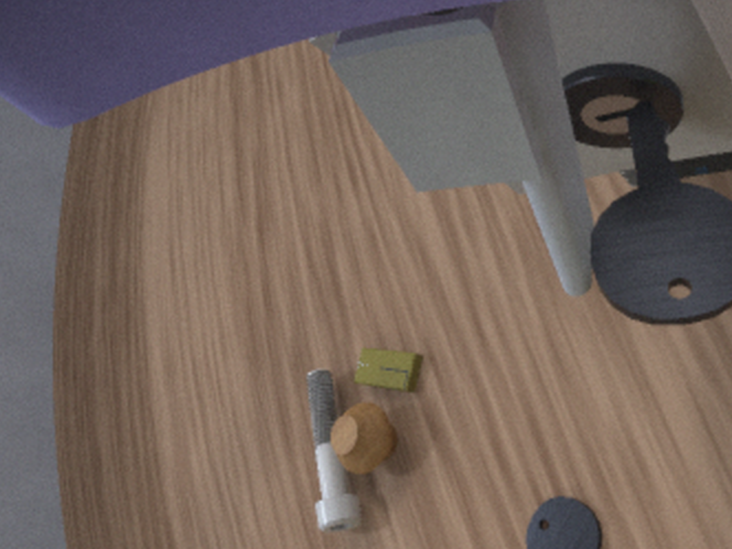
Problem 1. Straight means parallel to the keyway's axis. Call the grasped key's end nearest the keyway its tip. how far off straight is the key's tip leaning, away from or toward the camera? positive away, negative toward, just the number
+8°
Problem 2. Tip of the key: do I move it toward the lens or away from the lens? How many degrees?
Toward the lens, 8°
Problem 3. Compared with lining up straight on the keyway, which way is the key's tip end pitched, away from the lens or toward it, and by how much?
Away from the lens, 8°
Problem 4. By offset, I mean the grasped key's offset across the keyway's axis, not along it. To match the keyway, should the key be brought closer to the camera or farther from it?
Farther
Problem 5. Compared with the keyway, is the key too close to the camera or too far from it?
Too close
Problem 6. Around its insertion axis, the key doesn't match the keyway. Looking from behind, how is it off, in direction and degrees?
Clockwise by 20°
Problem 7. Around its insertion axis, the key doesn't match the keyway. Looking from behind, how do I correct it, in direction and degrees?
Counter-clockwise by 20°
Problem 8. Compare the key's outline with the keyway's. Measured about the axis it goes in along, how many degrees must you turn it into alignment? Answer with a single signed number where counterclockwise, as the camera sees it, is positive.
+20 degrees
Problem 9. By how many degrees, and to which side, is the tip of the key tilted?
8° to the left
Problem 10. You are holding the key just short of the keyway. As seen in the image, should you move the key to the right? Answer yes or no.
No
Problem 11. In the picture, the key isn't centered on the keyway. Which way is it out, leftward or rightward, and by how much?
Rightward, 5.7 mm
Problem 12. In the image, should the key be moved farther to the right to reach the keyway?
No
